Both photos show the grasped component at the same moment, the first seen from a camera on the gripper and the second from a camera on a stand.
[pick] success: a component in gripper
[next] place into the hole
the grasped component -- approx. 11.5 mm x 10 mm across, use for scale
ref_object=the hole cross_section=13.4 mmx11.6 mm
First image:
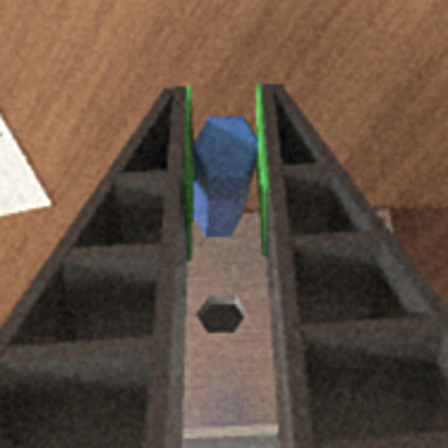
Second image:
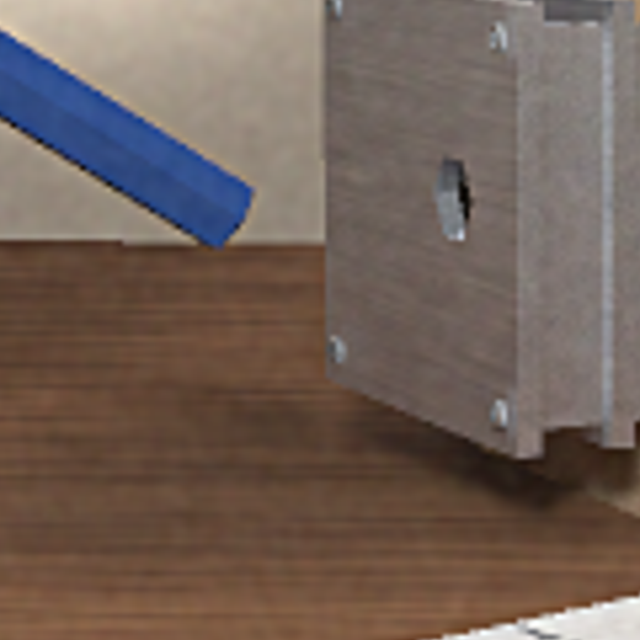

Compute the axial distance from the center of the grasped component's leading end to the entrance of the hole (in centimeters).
3.4 cm

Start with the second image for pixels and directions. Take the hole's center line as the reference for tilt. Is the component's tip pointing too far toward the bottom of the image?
Yes

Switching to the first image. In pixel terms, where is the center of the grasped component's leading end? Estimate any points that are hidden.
[218, 216]

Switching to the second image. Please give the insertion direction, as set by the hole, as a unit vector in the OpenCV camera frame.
[0.87, -0.07, 0.49]

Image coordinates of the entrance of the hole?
[452, 198]

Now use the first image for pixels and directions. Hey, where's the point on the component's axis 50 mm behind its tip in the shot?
[224, 165]

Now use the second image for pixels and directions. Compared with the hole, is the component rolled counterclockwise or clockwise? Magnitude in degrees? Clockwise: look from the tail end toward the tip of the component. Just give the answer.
counterclockwise, 2.7°

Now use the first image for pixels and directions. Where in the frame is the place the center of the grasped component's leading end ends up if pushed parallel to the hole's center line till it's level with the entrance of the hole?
[221, 310]

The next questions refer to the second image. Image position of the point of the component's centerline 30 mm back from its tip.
[56, 109]

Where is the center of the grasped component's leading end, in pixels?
[232, 218]

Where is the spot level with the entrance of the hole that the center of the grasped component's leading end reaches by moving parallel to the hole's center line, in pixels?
[453, 205]

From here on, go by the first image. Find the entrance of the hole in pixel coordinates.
[221, 313]

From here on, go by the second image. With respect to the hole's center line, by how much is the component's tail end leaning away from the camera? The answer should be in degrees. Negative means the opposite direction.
-1.2

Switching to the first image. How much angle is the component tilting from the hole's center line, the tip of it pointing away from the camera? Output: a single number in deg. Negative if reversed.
33.7
